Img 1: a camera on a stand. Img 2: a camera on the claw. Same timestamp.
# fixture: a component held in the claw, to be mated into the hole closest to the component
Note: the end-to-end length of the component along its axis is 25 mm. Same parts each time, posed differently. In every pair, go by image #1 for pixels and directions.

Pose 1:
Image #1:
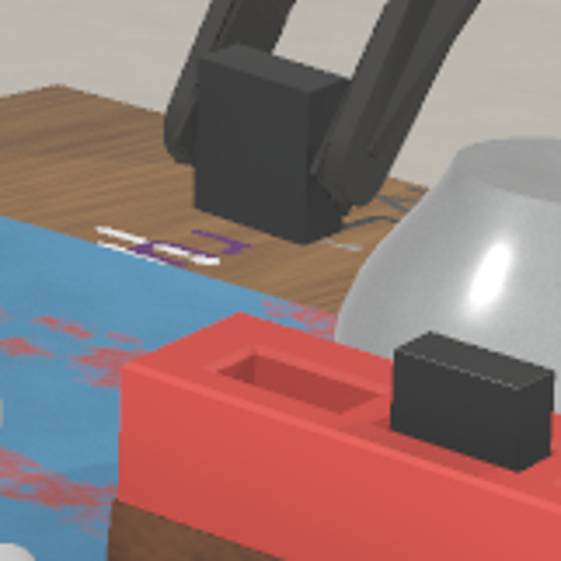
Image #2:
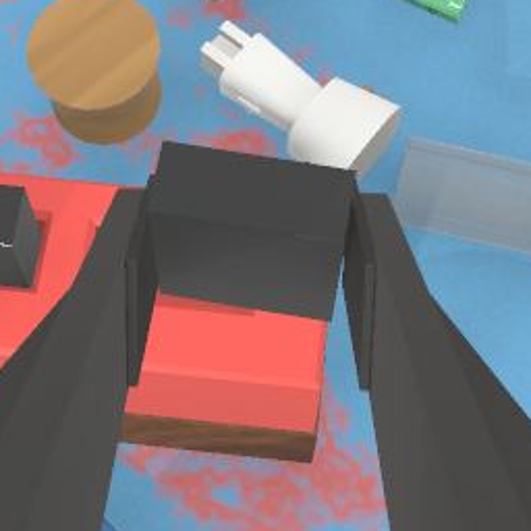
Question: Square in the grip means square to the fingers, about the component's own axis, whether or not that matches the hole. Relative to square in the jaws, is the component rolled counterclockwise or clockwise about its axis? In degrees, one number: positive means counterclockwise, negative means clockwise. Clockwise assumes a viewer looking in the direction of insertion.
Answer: -9
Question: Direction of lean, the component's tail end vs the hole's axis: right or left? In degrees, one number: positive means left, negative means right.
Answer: 0
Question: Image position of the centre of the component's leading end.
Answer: (267, 220)
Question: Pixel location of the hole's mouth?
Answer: (296, 378)
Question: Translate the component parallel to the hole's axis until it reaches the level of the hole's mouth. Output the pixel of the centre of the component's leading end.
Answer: (263, 340)

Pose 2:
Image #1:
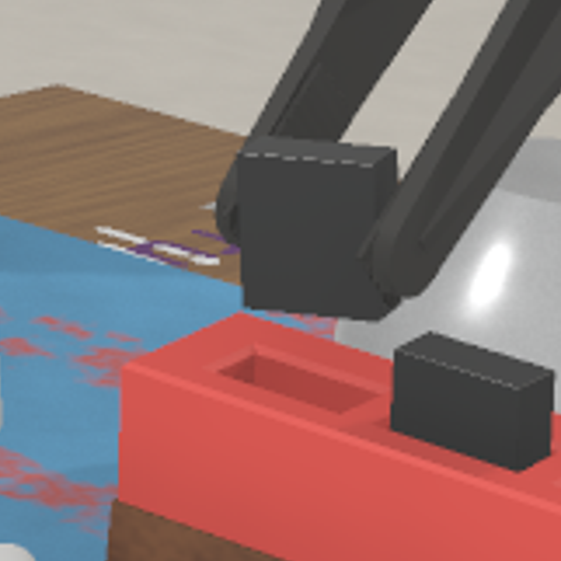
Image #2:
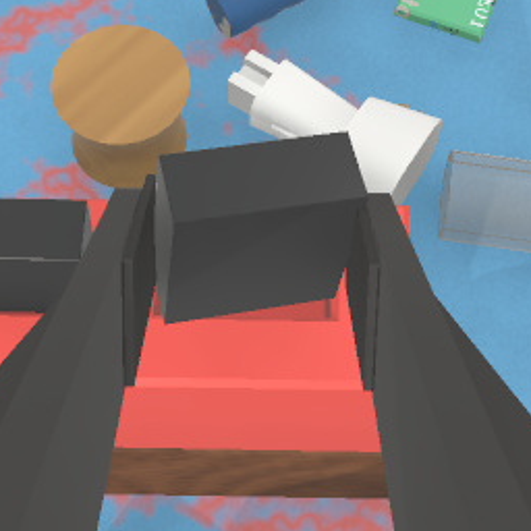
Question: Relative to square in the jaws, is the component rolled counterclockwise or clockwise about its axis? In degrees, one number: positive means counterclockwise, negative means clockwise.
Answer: 14
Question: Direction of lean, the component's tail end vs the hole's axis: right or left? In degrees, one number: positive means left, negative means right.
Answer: 4
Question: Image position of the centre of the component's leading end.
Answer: (322, 306)
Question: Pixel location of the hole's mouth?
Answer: (296, 378)
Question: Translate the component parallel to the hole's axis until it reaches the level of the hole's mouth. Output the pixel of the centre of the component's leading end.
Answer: (320, 366)

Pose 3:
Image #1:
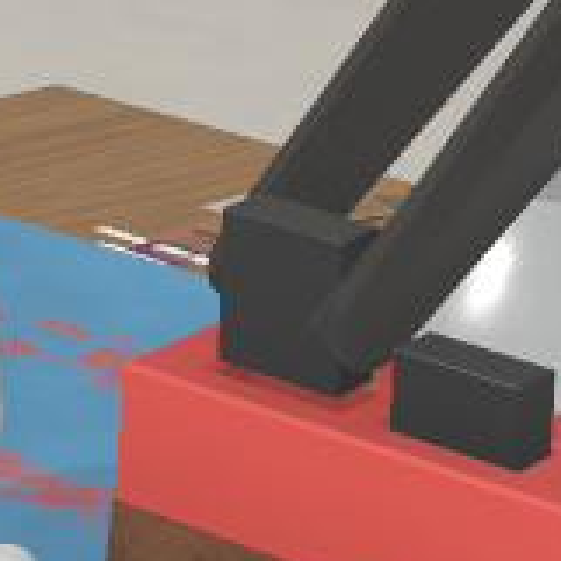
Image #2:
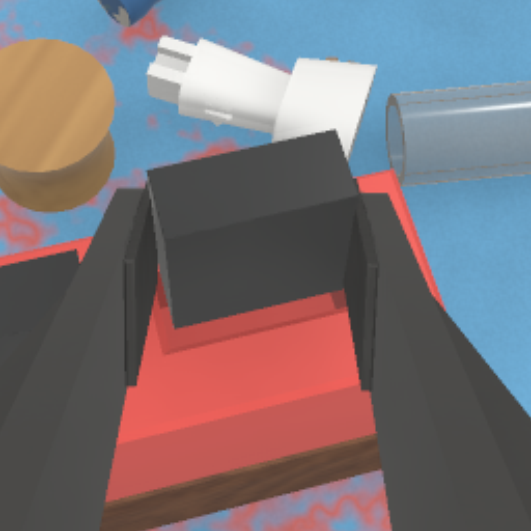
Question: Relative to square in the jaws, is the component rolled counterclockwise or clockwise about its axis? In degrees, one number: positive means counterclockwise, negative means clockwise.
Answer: 16
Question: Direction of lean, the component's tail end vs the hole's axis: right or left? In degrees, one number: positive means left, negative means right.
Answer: 0
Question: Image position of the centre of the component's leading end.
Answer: (295, 370)
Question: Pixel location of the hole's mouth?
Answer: (296, 378)
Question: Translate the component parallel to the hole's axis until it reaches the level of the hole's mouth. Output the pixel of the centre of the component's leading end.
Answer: (294, 378)

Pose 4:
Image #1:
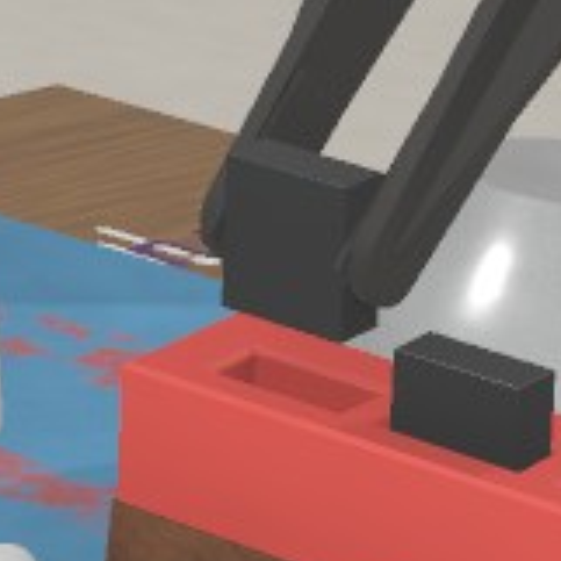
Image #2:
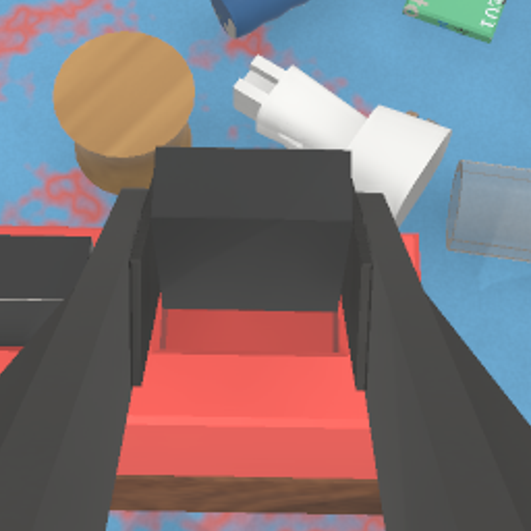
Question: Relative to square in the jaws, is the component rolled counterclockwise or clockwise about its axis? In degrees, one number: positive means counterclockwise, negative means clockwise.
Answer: 0
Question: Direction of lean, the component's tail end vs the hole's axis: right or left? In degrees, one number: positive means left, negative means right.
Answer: 0
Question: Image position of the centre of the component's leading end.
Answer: (299, 317)
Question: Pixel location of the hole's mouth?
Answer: (296, 378)
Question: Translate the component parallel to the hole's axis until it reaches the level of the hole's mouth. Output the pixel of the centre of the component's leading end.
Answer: (296, 378)

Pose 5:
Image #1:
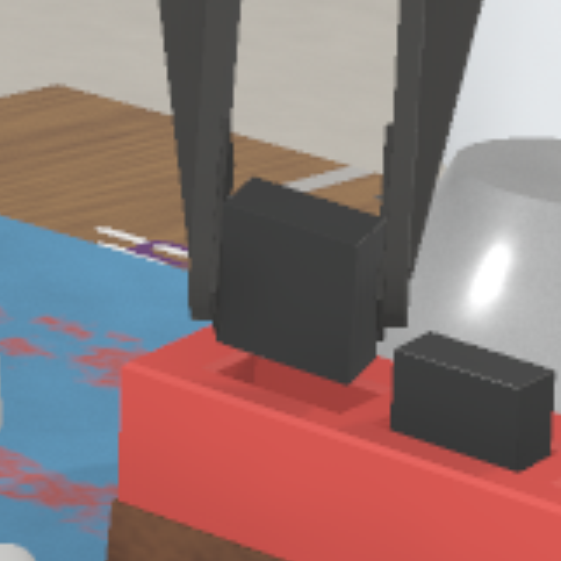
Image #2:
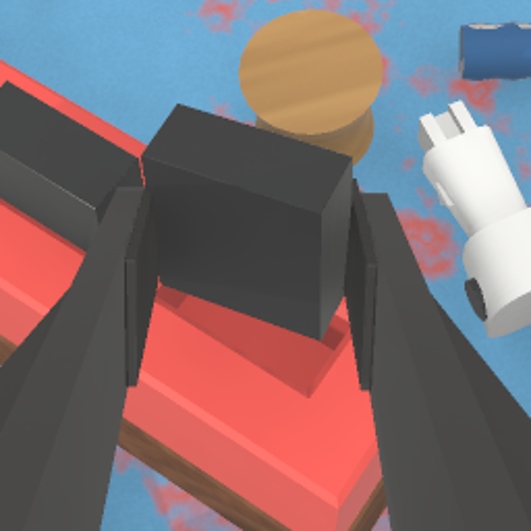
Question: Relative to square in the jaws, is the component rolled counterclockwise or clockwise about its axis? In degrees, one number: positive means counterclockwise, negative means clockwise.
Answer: -24
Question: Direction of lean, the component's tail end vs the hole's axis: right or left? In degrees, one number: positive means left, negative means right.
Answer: -1
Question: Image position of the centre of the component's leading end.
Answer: (295, 350)
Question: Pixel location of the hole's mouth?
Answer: (296, 378)
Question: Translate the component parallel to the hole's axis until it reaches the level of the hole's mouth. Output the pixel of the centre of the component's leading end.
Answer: (294, 379)
